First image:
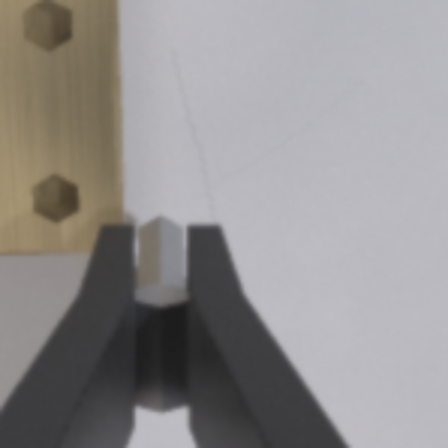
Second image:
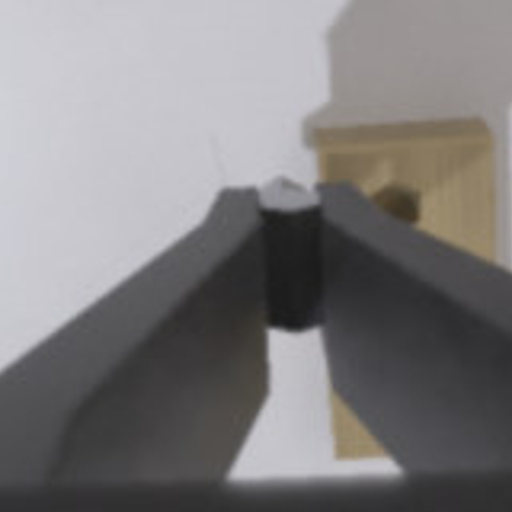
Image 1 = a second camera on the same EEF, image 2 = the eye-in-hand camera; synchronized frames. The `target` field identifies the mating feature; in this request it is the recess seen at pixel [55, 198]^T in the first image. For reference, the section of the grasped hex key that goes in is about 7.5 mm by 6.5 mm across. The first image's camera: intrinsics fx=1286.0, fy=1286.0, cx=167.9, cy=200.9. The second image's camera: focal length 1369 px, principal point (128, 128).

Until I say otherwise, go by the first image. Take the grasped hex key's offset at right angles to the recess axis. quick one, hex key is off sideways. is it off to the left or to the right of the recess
to the right
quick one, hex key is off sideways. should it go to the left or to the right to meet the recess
to the left
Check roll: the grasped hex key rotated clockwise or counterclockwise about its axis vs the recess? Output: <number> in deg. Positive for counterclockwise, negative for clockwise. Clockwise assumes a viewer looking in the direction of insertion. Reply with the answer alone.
-1
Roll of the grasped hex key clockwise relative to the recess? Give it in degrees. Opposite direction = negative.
1
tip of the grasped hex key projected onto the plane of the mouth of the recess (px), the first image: (160, 223)
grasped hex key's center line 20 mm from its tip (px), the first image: (161, 288)
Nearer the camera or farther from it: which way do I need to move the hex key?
Nearer the camera.
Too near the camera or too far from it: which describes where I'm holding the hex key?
Too far from it.
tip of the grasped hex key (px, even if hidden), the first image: (160, 237)
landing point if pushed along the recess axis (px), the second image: (278, 186)
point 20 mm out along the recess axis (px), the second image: (415, 259)
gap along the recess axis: 6.2 mm
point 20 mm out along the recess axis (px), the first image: (44, 245)
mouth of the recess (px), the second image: (395, 208)
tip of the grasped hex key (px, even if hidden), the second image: (281, 200)
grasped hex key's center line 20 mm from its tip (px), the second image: (288, 254)
